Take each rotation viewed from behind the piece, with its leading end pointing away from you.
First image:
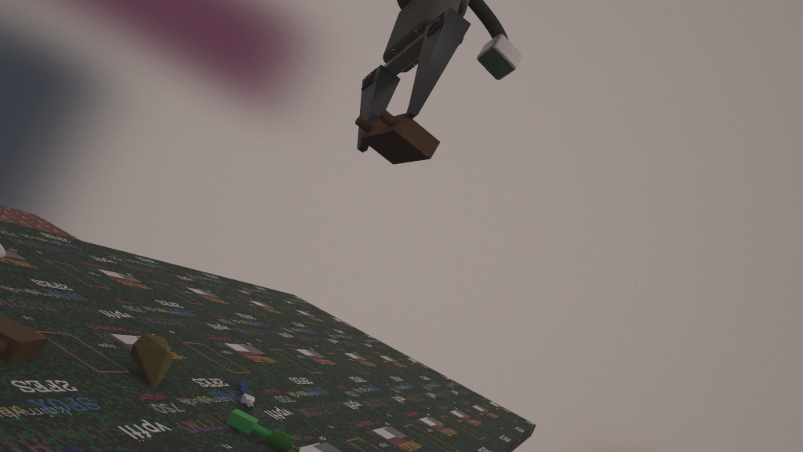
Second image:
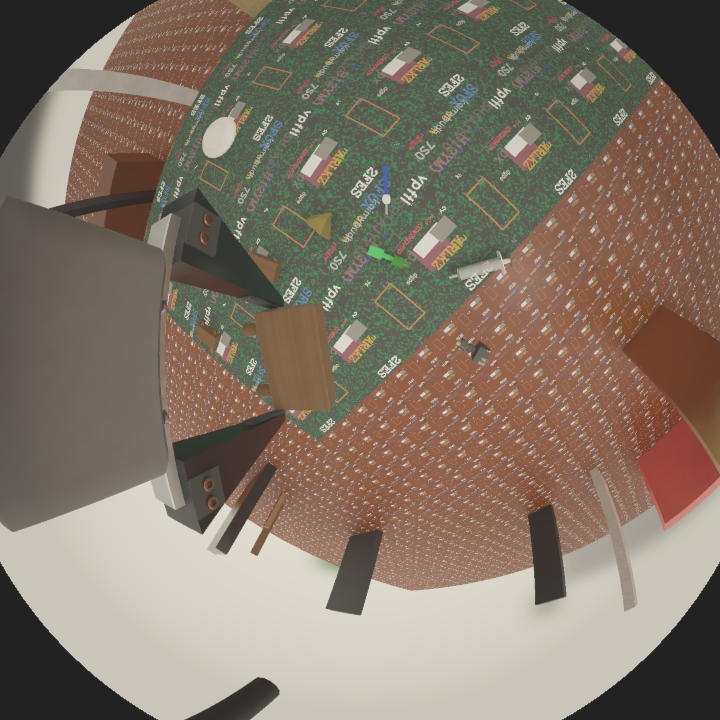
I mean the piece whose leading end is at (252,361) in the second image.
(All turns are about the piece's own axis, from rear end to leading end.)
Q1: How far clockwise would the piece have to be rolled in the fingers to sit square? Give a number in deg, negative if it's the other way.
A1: 19
